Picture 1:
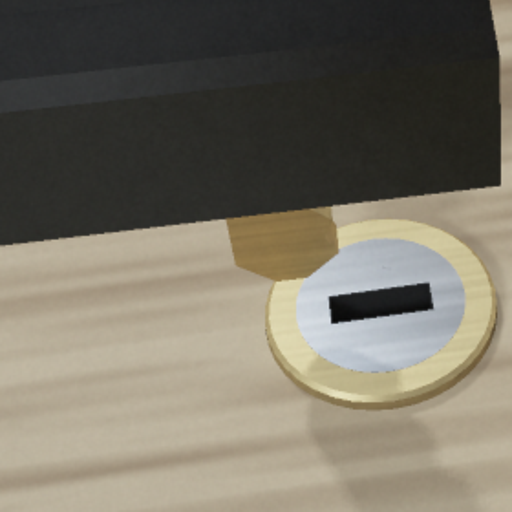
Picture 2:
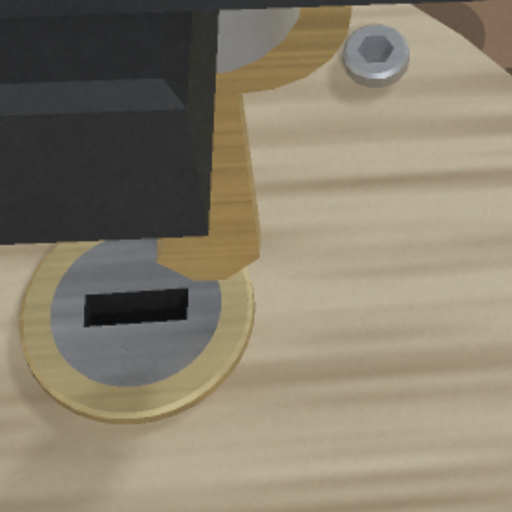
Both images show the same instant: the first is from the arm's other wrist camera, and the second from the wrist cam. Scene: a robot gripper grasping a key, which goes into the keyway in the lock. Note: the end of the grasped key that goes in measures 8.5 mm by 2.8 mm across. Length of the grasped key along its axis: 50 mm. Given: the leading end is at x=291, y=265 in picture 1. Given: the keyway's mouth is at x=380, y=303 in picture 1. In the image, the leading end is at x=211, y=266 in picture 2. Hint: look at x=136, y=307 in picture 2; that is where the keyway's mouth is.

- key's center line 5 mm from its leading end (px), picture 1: x=285, y=230
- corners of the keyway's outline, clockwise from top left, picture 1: x=328, y=296, x=429, y=282, x=434, y=309, x=331, y=324
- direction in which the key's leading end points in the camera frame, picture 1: [-0.02, 0.66, 0.75]
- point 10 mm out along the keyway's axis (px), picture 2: x=118, y=252
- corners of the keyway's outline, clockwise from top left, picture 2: x=85, y=295, x=188, y=287, x=187, y=320, x=83, y=327
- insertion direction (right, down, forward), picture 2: [-0.02, 0.58, 0.81]
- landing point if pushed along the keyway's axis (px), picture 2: x=219, y=301
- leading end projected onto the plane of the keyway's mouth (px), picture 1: x=298, y=315

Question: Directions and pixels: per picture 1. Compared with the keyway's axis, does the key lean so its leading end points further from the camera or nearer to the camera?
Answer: further

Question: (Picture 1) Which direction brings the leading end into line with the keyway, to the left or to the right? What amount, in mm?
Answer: right, 7 mm

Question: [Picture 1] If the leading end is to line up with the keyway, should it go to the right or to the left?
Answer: right

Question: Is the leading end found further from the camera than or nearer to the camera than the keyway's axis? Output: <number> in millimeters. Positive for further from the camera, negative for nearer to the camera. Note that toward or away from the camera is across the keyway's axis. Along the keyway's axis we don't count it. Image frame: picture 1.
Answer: 0

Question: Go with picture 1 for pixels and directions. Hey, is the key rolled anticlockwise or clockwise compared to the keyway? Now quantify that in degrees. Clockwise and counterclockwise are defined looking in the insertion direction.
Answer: clockwise, 1°
